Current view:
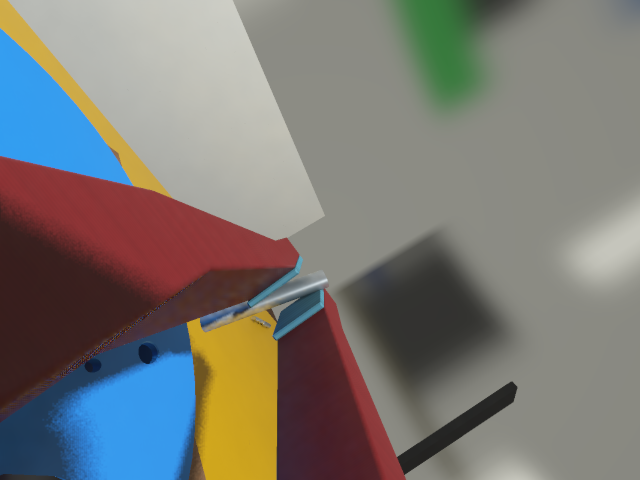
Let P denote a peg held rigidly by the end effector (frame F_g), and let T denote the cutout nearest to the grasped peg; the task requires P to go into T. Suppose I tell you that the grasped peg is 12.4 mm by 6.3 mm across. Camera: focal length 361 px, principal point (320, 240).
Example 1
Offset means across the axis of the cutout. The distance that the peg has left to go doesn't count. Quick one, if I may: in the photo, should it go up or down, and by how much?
Down, 3.2 mm
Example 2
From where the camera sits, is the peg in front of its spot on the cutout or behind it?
in front
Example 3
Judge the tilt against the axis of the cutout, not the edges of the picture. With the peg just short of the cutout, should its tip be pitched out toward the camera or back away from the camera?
Back away from the camera
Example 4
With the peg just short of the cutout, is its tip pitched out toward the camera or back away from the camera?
Out toward the camera
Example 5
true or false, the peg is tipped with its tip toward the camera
true
